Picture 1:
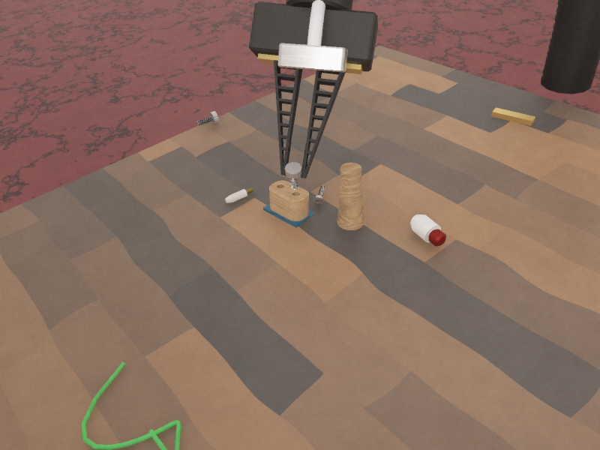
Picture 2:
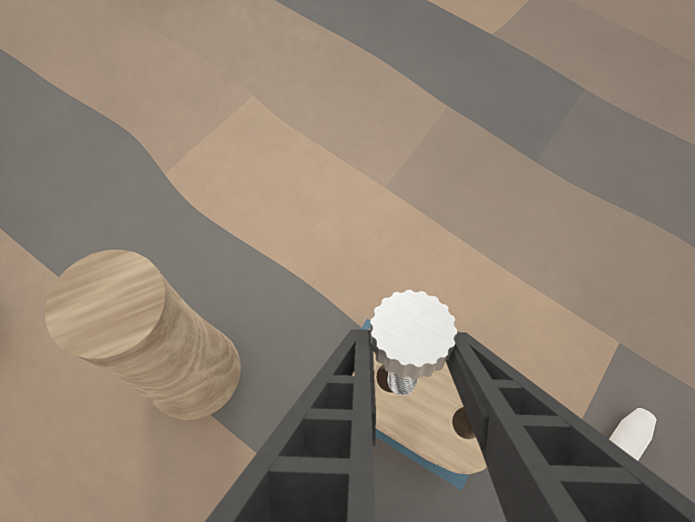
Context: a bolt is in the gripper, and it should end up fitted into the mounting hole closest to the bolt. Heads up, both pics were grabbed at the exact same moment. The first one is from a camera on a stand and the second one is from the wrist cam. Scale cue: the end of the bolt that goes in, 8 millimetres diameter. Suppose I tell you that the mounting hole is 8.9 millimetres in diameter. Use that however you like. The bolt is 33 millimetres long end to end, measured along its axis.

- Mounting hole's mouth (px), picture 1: (295, 193)
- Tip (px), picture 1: (294, 187)
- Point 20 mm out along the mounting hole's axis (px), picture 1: (295, 178)
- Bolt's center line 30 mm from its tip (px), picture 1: (293, 169)
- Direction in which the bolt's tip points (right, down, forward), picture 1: [0.04, 0.60, 0.80]
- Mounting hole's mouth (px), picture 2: (391, 376)
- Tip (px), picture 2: (401, 382)
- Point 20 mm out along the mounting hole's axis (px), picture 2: (399, 369)
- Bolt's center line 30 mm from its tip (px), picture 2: (412, 331)
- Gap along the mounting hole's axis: 7.0 mm
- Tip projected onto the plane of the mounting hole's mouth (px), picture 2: (398, 384)
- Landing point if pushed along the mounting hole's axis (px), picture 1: (294, 192)

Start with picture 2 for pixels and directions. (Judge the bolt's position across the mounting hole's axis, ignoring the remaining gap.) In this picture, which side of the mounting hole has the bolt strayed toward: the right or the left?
It has strayed toward the right.

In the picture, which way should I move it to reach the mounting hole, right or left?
left

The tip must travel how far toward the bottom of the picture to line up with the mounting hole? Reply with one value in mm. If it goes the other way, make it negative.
-2.1

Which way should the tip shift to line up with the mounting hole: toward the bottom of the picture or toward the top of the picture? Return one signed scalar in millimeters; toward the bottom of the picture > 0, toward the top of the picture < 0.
-2.1

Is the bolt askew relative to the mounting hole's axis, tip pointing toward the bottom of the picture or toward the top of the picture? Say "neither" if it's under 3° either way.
Down

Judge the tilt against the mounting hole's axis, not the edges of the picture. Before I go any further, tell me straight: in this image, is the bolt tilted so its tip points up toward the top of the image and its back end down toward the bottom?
No

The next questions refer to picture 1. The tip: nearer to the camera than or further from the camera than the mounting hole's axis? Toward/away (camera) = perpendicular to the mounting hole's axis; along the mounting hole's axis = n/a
Further

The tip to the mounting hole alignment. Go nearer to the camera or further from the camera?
Nearer

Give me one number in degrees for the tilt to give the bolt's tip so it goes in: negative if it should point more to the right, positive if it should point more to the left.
+2°

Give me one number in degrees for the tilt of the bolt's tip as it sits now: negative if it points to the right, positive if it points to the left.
-2°
